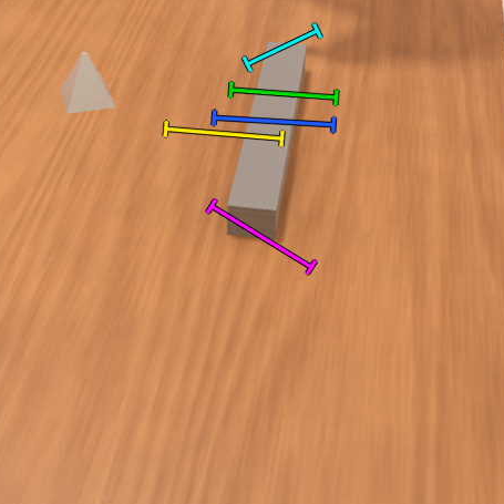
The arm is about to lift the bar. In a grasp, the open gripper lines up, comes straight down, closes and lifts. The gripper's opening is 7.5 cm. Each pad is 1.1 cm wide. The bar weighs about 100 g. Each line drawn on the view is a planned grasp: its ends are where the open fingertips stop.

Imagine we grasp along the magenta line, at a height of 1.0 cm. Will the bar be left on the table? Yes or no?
Yes
